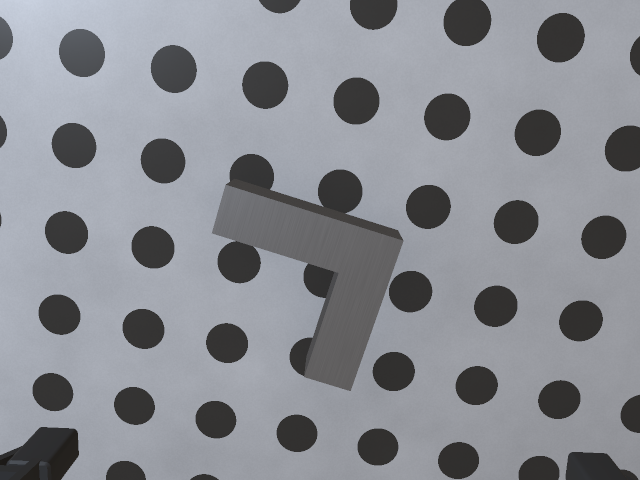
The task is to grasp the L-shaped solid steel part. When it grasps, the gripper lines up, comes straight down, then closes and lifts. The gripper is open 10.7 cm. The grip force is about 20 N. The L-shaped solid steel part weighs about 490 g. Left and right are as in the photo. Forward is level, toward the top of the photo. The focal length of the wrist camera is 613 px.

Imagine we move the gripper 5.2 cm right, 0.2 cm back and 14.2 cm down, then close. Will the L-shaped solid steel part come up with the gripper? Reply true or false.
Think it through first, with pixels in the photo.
Open fingertips: (325, 279) and (567, 290)
Their height above the table: 0.8 cm
Way in: clear.
The fingers overlap it by 1.5 cm from their tips.
Width at the pads: 2.1 cm
Once gripped, the pads press on it head-on.
Weight: about 490 g
Center of mass: (322, 268), 1.6 cm horizontally from the middle of where it's gripped
The pads can hold that.
Answer: true
